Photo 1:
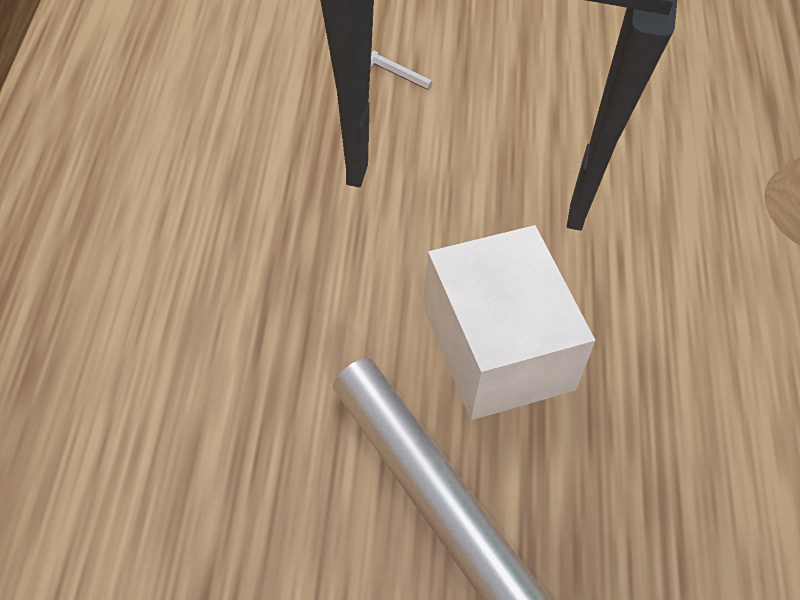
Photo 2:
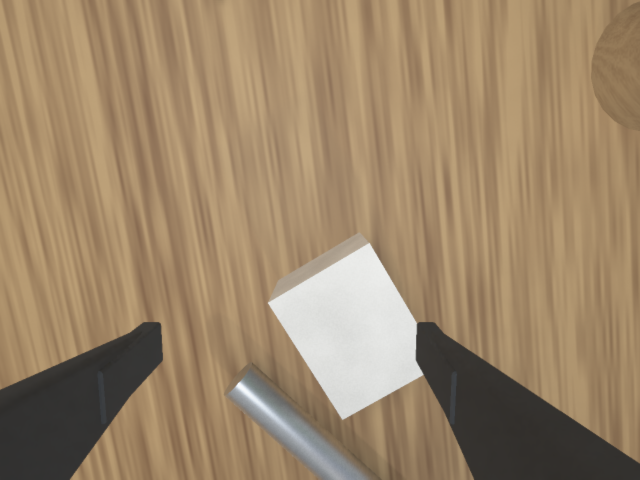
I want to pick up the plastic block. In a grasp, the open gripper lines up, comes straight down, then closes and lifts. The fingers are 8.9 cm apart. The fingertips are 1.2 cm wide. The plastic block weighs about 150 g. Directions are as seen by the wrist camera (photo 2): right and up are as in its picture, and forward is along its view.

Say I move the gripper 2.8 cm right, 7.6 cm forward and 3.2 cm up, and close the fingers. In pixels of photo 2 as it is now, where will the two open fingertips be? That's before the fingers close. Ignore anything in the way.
[269, 247] and [432, 247]

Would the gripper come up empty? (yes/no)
yes
